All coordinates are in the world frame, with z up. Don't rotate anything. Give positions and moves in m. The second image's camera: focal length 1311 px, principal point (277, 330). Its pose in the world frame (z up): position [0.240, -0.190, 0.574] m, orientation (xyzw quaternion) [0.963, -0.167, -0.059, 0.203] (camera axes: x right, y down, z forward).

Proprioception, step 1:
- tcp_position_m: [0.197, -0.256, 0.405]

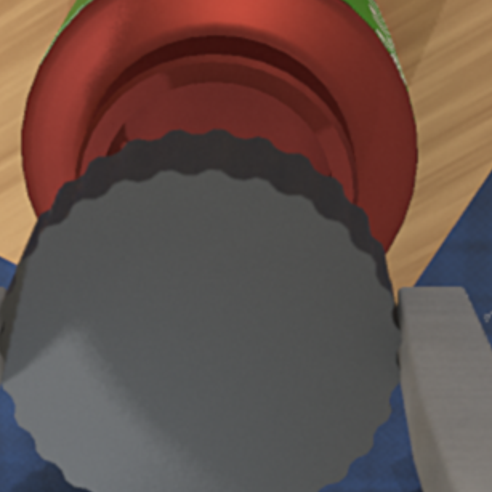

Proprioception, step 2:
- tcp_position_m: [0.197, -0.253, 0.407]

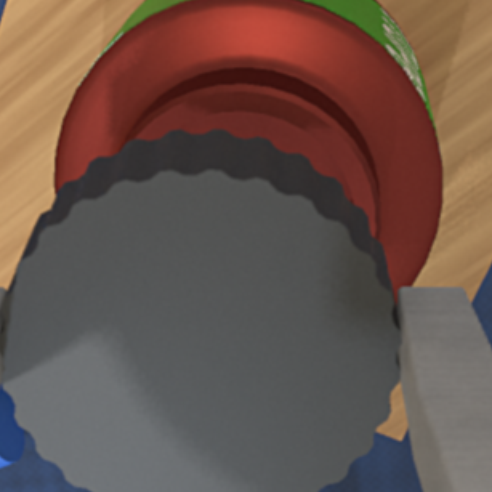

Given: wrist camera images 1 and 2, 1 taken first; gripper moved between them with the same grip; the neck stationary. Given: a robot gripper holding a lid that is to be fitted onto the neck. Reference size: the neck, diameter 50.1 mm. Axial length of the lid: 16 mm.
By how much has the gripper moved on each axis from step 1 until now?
[0.000, 0.003, 0.002]

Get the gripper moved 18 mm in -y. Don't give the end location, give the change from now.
[0.000, -0.018, 0.000]
